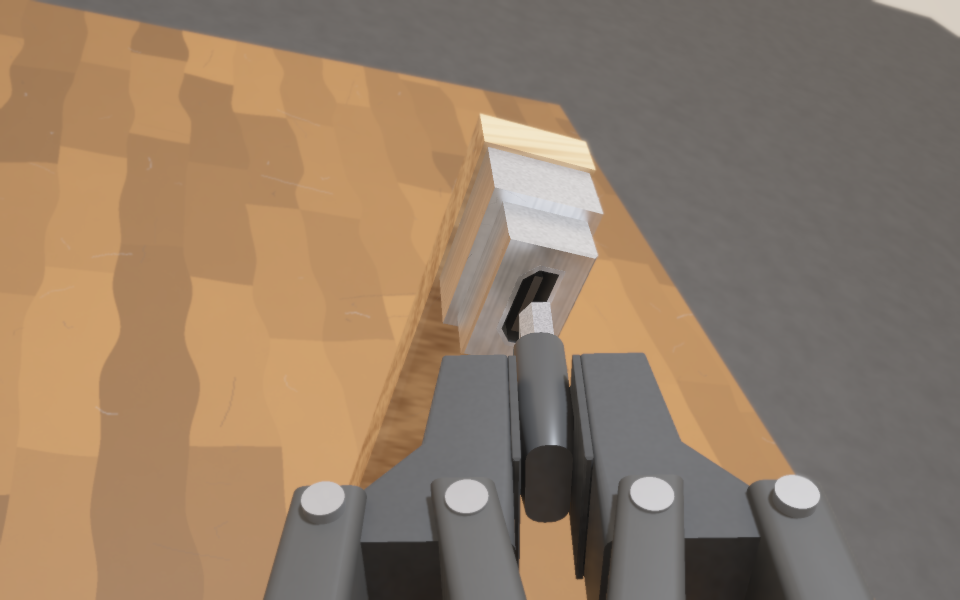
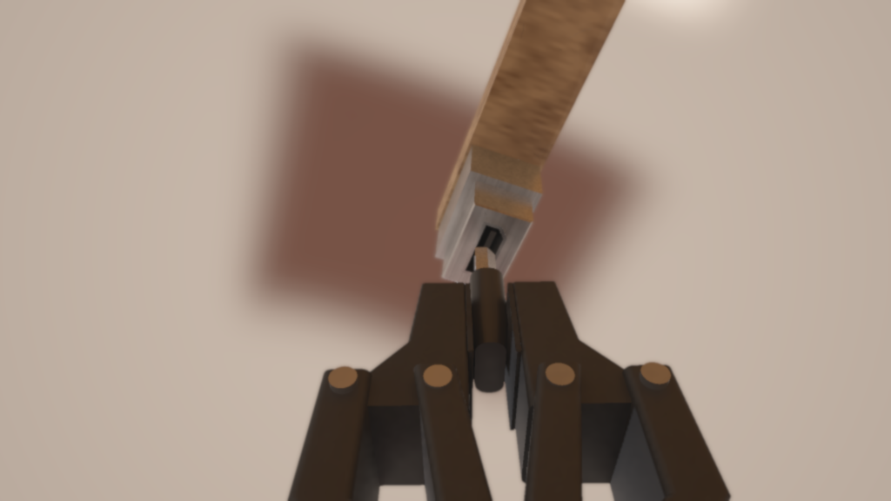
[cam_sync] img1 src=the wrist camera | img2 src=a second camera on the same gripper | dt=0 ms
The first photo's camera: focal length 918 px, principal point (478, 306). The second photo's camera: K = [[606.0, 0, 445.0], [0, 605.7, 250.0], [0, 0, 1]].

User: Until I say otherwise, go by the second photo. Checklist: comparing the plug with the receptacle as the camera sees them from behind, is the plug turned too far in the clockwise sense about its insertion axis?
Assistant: No
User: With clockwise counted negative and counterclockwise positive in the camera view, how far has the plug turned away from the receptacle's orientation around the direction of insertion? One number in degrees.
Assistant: +19°
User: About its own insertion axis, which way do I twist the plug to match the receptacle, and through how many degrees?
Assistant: Clockwise, through 19 degrees.
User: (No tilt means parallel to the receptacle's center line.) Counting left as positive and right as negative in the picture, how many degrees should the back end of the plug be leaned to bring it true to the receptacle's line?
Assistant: 3°
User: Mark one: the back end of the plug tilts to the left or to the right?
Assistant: right
